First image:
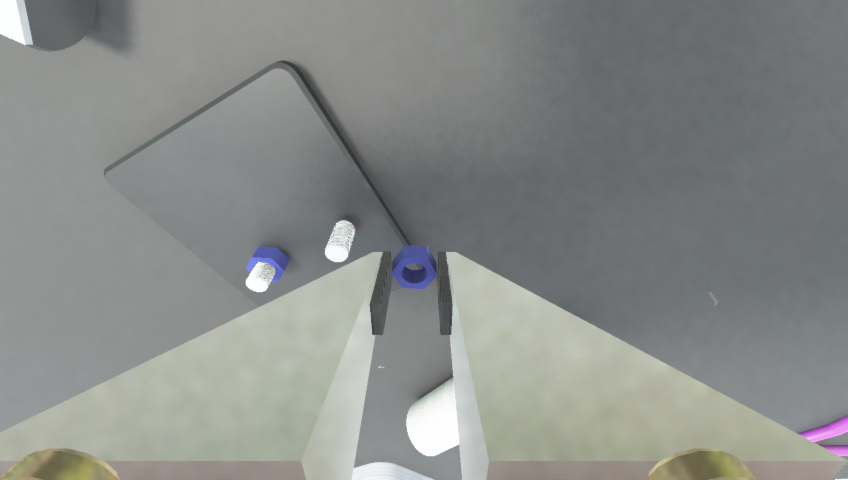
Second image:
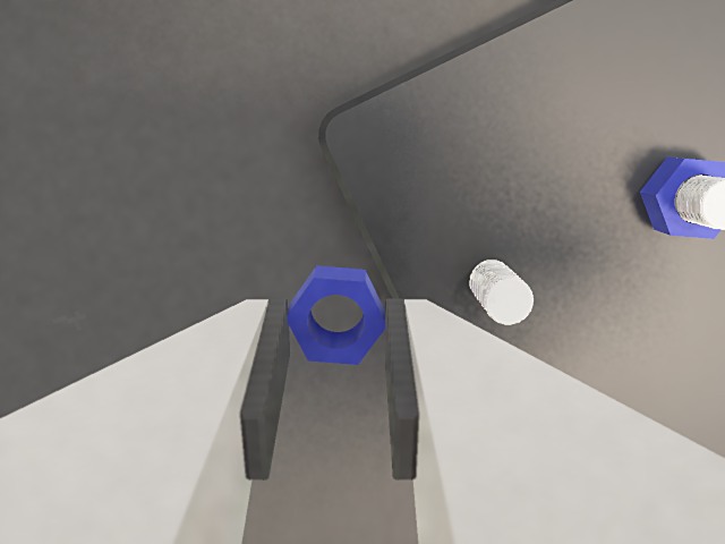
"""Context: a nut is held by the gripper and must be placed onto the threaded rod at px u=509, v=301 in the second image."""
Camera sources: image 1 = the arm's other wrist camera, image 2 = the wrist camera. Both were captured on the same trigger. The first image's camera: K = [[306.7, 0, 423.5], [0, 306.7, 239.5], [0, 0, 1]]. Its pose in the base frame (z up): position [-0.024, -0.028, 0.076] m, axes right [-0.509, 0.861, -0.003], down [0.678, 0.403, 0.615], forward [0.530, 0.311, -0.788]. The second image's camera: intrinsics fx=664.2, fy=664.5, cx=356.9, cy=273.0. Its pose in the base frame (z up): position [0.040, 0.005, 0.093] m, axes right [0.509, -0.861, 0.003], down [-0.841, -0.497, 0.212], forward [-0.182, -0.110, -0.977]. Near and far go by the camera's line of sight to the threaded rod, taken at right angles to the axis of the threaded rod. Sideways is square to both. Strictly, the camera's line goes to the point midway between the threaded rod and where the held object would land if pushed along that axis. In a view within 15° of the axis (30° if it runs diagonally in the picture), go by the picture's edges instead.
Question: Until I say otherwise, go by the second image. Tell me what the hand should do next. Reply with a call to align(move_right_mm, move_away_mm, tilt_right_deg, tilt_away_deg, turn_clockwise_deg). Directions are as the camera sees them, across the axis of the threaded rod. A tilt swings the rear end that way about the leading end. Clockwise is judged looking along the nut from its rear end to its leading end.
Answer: align(19.0, 7.7, 2, -4, 0)
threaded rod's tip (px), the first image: [336, 254]
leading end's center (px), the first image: [415, 260]
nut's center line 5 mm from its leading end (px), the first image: [414, 273]
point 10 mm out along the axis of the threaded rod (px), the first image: [326, 282]
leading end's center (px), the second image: [337, 306]
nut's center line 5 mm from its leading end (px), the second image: [336, 321]
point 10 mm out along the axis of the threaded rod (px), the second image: [531, 326]
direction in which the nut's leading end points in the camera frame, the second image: [0.00, -0.28, 0.96]
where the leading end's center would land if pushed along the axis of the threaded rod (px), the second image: [338, 301]
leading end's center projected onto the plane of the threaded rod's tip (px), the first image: [415, 254]
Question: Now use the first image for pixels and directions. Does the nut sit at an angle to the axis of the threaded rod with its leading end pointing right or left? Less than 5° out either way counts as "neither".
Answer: neither
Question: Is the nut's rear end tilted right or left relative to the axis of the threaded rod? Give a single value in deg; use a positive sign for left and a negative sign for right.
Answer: +1
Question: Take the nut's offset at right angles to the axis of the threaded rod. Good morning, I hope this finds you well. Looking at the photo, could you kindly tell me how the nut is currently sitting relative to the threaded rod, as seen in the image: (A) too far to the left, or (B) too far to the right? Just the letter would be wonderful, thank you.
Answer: B
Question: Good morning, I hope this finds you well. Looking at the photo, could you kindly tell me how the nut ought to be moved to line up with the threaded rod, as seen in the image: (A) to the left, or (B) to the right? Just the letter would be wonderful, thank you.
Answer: A
